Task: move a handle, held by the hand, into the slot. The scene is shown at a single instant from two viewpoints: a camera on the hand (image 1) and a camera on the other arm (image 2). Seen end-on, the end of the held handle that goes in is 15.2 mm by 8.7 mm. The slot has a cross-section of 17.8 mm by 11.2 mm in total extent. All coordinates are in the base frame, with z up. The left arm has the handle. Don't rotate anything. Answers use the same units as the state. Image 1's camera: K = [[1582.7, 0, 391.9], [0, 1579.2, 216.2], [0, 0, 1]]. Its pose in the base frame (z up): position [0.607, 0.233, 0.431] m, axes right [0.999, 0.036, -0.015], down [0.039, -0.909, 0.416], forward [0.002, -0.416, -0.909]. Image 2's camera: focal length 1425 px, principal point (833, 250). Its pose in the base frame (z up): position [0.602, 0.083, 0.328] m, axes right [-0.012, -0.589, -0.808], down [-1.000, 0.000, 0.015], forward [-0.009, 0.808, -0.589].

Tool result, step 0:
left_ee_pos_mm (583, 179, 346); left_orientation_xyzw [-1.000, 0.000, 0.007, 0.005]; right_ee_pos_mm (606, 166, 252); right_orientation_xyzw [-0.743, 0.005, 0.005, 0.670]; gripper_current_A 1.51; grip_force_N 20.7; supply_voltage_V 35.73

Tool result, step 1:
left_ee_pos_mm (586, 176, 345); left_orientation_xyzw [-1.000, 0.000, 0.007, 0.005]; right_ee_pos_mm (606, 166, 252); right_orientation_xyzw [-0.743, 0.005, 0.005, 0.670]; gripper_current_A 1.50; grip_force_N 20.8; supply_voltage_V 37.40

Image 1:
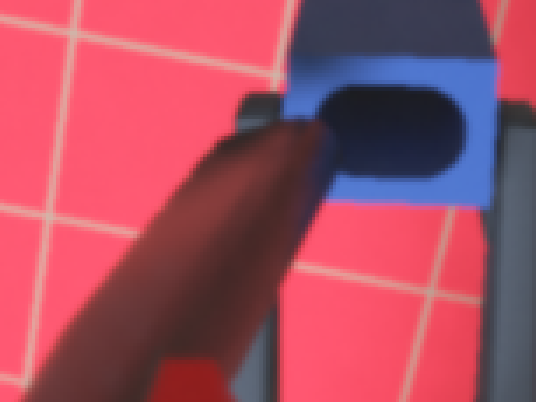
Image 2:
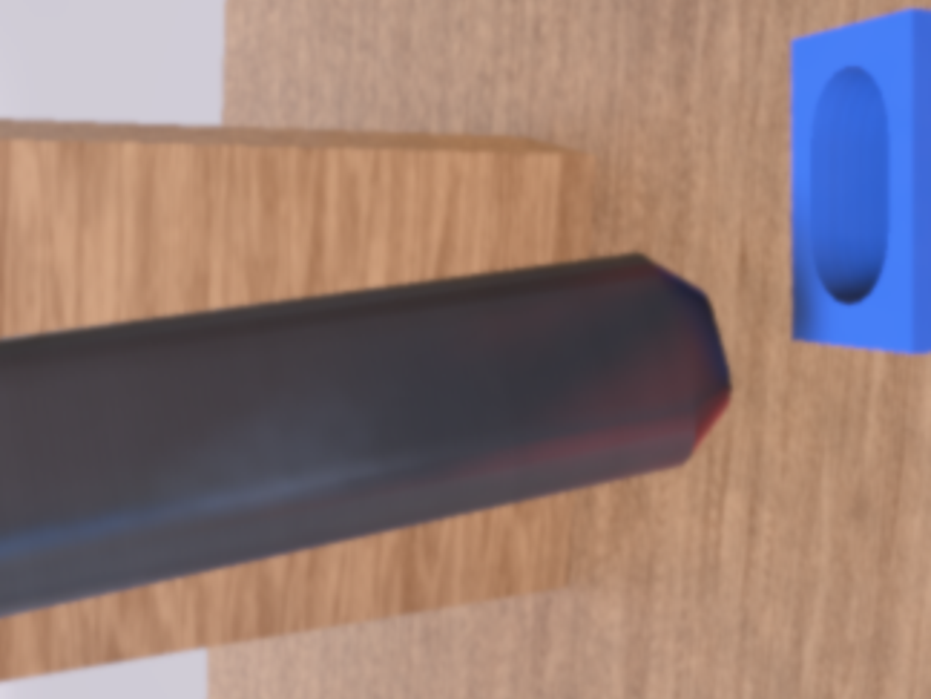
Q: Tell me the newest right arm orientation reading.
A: [-0.743, 0.005, 0.005, 0.670]

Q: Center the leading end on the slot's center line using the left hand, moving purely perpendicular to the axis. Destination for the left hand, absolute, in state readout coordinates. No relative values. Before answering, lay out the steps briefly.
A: Now at (586, 176, 345)
Move by (12, 0, 0)
x: 586 + 12 = 598
y: 176 + 0 = 176
z: 345 + 0 = 345
Answer: (598, 176, 345)

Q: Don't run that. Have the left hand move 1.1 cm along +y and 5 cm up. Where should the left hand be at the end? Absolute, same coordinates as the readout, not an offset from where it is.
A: (586, 187, 395)
